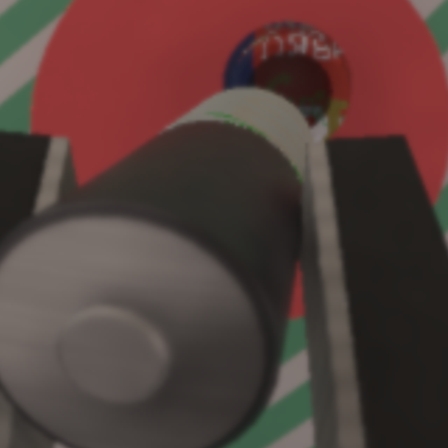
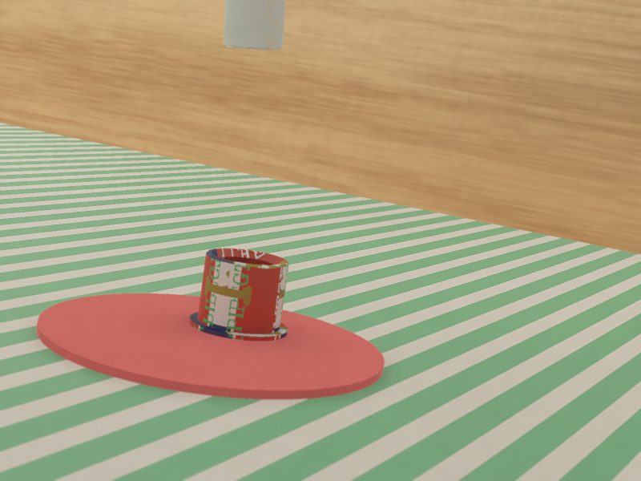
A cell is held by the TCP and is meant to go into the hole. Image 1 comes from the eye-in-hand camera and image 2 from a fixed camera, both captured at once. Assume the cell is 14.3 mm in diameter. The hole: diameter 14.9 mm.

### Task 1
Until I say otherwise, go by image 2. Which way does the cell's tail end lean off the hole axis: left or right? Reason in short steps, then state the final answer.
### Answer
Tip at (253, 47)
10 mm back along its center line: (255, 5)
If it were straight, that would be at (258, 5)
The difference has a component of 3.4 px left
At about 4.2 px/mm, that's 3.4 / 4.2 = 0.8 mm
Its tail end leans asin(0.8 / 10) = 5° that way, so its tip points right
So: left
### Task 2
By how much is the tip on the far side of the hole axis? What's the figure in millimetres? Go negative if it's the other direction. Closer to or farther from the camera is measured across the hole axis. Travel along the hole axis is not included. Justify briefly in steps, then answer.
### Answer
Tip at (253, 47), hole at (247, 256)
Gap along the axis ≈ 51.3 mm
Pushed straight in, it lands at (225, 256)
Its miss has a component of 2.0 px to the near side
Scale that way ≈ 0.74 px/mm
Offset = 2.0 / 0.74 = 2.7 mm
So: -2.7
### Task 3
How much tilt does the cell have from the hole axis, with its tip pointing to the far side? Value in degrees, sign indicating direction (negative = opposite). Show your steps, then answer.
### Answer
If it were straight, the cell would be seen about 89° from end-on
It's seen about 87° from end-on
Its tail end leans 89 - 87 = 2° to the near side, so its tip points to the far side
So: 2
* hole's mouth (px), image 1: (289, 93)
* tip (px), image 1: (247, 152)
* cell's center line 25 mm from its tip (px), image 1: (208, 212)
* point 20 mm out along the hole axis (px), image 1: (293, 108)
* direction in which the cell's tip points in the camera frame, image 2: [-0.06, 0.98, 0.20]
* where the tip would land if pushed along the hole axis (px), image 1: (254, 99)
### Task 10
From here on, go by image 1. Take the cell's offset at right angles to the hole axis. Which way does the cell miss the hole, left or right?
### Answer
left
